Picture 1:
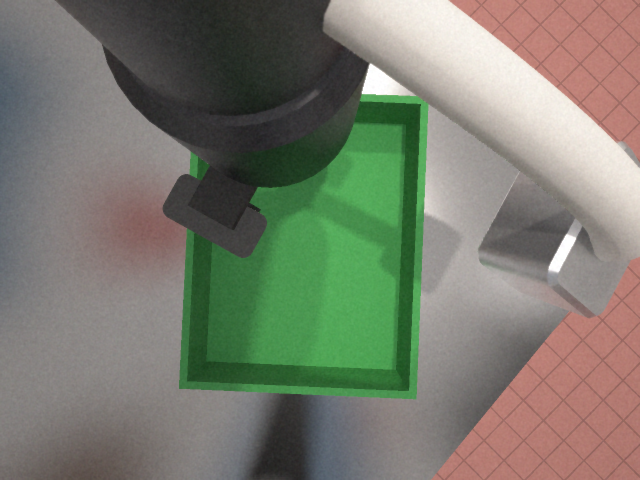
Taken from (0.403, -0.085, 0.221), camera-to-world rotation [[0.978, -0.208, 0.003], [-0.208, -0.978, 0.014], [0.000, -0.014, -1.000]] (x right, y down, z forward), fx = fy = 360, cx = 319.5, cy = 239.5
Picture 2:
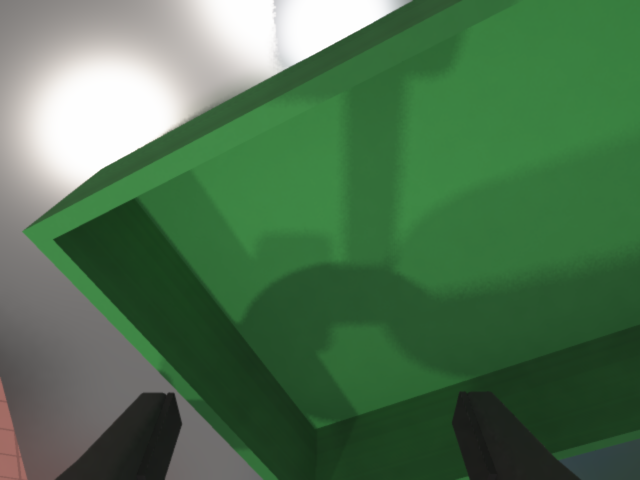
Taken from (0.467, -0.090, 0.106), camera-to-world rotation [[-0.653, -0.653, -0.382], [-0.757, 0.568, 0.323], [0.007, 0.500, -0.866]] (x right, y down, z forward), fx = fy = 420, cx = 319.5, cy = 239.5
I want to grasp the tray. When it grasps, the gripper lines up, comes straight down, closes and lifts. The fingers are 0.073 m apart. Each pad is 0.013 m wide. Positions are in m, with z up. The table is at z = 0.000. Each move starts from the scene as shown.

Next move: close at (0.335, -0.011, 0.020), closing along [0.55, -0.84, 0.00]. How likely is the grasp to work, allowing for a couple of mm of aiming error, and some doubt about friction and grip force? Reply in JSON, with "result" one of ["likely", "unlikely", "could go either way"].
{"result": "likely"}

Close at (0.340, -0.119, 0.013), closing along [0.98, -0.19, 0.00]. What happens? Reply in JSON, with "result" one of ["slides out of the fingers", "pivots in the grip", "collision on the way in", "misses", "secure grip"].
{"result": "secure grip"}

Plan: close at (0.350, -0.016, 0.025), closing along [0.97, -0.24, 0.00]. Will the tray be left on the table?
No.

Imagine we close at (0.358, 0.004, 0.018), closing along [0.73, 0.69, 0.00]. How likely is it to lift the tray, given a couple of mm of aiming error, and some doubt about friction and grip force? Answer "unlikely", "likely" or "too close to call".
unlikely

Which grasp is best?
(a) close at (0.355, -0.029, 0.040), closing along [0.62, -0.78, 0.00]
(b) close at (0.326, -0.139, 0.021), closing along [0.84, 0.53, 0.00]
(b)

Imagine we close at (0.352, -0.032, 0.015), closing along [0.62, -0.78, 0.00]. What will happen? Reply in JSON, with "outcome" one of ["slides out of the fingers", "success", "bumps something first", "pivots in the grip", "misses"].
{"outcome": "success"}

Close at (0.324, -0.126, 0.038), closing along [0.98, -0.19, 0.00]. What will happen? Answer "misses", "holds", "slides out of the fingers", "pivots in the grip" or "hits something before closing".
misses

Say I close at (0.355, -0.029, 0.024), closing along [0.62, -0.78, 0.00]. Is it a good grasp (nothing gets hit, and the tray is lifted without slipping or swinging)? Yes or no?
Yes
